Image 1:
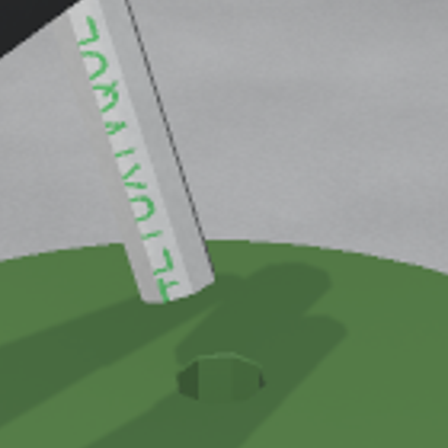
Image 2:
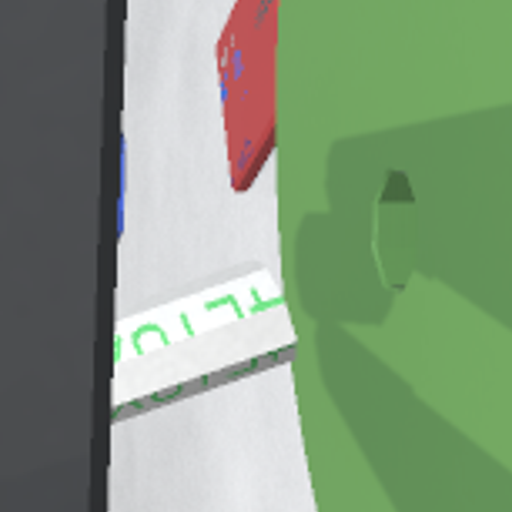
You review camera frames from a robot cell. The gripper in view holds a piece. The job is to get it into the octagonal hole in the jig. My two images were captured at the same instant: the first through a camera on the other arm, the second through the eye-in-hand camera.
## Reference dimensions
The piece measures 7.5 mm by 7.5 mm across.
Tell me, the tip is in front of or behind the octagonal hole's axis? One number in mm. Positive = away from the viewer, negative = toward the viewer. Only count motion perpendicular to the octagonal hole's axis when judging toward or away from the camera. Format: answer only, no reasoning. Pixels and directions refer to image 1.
4.6

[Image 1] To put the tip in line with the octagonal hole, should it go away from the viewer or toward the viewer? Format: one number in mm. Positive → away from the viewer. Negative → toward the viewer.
-4.6

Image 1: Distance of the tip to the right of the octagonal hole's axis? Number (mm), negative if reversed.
-4.0

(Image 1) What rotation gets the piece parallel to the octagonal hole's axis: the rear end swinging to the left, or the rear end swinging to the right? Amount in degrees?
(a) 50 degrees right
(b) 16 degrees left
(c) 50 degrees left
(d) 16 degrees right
d

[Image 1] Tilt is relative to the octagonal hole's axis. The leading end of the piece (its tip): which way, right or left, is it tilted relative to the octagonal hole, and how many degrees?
Right, 16°

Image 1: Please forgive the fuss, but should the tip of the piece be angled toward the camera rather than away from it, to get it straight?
No

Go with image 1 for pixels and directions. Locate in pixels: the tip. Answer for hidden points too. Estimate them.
(179, 286)

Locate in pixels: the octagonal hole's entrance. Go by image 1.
(220, 378)

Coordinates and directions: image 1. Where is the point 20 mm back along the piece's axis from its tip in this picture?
(119, 103)

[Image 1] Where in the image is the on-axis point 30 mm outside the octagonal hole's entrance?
(216, 114)

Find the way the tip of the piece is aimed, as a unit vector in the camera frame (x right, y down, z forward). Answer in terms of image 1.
[0.26, 0.92, 0.30]

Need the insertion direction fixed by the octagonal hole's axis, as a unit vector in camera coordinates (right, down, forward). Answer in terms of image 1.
[-0.04, 0.88, 0.47]

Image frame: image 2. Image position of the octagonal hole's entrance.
(394, 231)

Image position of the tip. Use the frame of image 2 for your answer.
(274, 308)

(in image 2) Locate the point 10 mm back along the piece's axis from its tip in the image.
(148, 353)

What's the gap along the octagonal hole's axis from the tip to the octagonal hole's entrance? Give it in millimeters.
8.3 mm

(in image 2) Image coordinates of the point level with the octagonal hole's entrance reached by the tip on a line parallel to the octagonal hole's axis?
(385, 308)

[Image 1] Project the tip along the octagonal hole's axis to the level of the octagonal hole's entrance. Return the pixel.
(181, 354)

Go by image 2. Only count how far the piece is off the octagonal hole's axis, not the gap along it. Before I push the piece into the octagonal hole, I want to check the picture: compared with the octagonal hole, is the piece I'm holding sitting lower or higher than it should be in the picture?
lower

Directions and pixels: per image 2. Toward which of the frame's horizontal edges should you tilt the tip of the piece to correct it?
Toward the bottom edge

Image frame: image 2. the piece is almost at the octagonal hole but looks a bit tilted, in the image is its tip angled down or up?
its tip is angled up.
